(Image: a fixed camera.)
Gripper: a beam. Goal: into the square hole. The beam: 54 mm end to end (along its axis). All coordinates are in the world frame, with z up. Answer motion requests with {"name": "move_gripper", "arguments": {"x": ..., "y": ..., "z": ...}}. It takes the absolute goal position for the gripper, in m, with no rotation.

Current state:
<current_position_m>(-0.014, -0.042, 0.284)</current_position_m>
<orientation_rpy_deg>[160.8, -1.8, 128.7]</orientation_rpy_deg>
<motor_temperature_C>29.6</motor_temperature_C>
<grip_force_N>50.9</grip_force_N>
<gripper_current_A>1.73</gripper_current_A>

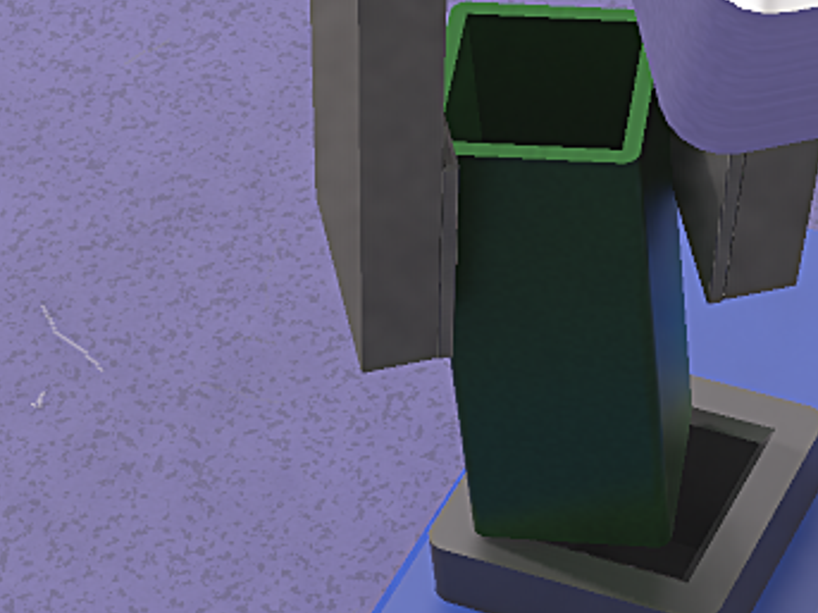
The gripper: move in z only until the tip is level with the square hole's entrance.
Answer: {"name": "move_gripper", "arguments": {"x": -0.014, "y": -0.042, "z": 0.283}}

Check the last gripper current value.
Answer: 1.73 A
